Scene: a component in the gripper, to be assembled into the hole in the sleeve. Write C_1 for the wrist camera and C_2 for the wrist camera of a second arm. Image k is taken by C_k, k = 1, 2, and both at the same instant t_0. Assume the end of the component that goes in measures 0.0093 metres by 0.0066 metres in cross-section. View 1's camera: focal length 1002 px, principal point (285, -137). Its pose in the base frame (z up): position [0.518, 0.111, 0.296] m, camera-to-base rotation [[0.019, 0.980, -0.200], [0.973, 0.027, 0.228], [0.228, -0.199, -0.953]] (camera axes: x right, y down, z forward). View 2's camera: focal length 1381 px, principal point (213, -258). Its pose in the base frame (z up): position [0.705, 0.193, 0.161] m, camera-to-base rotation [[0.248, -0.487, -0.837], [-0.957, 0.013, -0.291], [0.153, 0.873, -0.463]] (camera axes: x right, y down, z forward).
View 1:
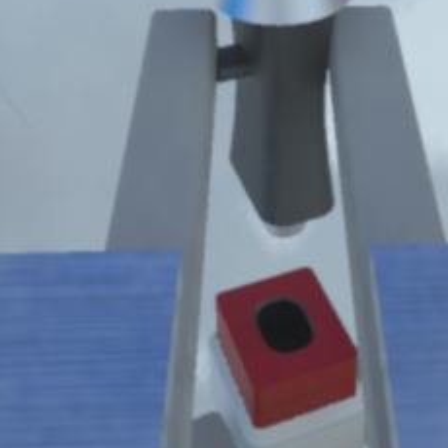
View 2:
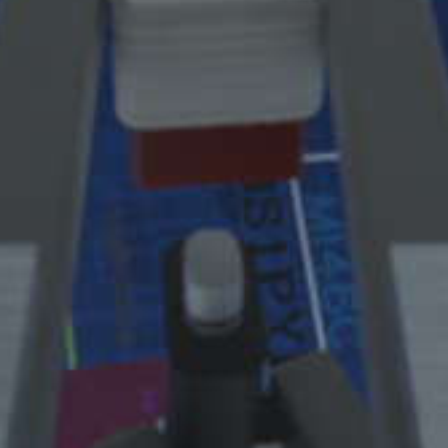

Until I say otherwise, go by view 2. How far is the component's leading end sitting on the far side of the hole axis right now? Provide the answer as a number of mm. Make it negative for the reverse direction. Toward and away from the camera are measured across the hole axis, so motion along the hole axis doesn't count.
-0.3

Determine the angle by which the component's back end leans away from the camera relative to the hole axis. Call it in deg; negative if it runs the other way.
-0.1

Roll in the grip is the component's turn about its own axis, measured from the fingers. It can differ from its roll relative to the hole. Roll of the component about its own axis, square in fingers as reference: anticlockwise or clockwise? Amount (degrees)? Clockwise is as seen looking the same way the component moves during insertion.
20.2 degrees anticlockwise

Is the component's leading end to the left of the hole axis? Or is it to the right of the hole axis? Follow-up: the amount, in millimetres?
0.5 mm right

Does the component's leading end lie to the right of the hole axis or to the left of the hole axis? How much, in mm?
0.5 mm right
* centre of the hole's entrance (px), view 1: (284, 323)
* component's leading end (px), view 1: (280, 217)
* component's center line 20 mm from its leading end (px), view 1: (279, 108)
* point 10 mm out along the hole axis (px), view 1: (283, 276)
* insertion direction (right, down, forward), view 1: [0.01, 0.93, 0.38]
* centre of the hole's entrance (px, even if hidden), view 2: (210, 113)
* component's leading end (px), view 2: (213, 259)
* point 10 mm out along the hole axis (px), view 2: (209, 180)
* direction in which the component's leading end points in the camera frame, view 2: [0.01, -0.88, -0.48]
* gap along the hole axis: 22.3 mm
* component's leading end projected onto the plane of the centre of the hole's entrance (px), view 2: (215, 115)
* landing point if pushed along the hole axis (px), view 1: (282, 326)
